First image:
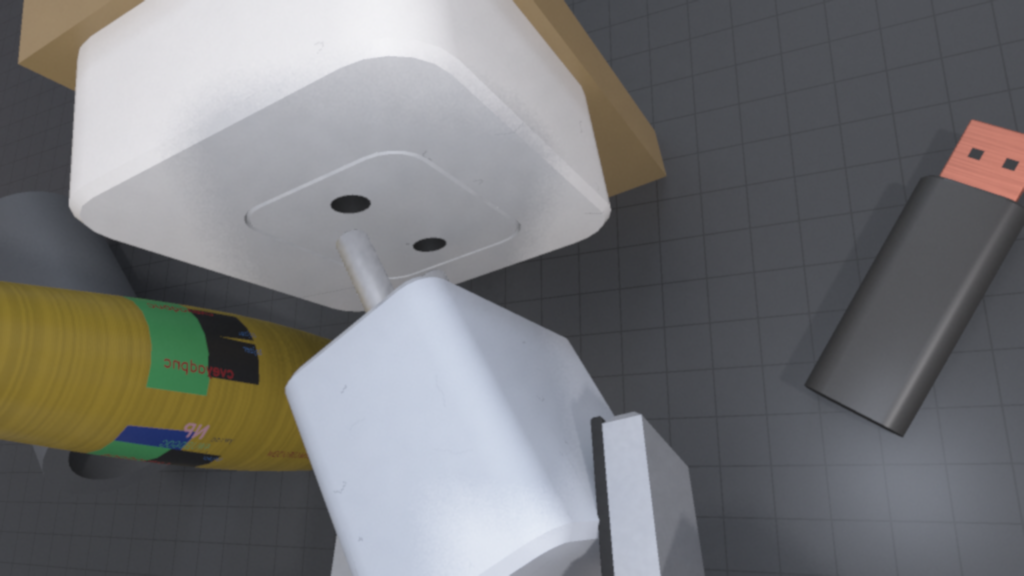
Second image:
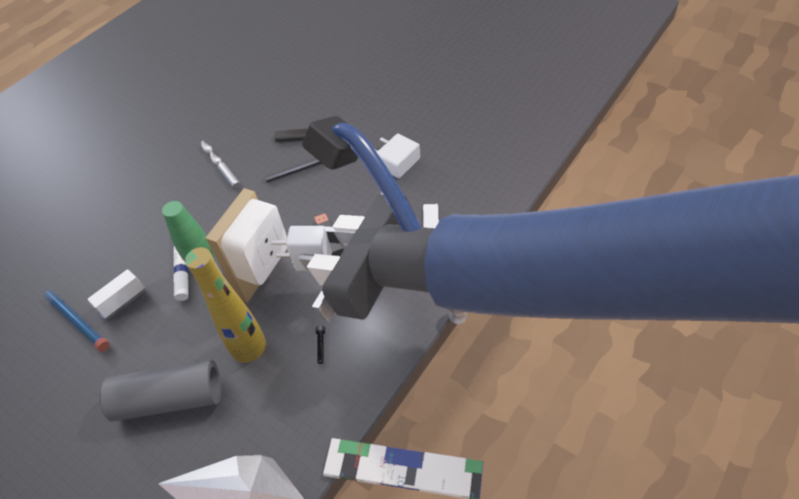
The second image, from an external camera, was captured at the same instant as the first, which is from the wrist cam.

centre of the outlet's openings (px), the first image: x=393, y=226
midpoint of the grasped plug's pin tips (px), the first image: x=393, y=259
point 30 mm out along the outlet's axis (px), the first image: x=416, y=431
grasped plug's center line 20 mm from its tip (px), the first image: x=450, y=373
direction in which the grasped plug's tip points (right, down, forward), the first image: [-0.45, -0.76, 0.47]
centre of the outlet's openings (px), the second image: x=269, y=247
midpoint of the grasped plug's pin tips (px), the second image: x=273, y=248
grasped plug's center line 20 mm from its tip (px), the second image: x=295, y=248
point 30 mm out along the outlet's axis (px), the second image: x=297, y=256
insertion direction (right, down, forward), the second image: [-0.91, -0.29, 0.30]
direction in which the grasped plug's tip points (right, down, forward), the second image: [-0.99, 0.00, 0.10]
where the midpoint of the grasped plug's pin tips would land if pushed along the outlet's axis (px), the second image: x=268, y=247
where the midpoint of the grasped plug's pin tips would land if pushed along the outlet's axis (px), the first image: x=390, y=226
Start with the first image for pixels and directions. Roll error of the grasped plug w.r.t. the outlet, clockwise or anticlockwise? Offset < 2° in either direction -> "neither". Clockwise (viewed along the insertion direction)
neither
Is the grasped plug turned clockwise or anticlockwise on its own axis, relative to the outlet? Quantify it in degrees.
0°
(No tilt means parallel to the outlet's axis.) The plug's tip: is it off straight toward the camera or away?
Away, by 13°.
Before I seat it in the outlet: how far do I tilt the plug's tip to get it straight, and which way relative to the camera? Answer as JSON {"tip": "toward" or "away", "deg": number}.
{"tip": "toward", "deg": 13}
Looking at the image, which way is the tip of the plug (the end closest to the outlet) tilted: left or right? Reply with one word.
left
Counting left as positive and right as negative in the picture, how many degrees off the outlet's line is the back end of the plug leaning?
-17°
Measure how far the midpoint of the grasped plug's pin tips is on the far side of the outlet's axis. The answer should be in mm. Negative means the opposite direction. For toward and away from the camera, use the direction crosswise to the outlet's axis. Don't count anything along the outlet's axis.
0.0
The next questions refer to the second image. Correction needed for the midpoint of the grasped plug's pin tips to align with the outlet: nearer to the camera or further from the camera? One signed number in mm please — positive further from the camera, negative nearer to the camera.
+0.4
